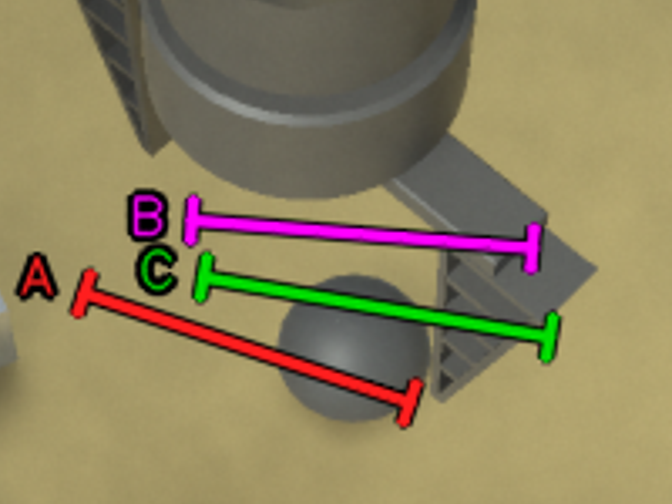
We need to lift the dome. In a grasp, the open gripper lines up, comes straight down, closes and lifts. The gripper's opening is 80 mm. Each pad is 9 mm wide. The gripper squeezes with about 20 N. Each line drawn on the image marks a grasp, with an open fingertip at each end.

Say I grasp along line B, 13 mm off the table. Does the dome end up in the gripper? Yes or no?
No
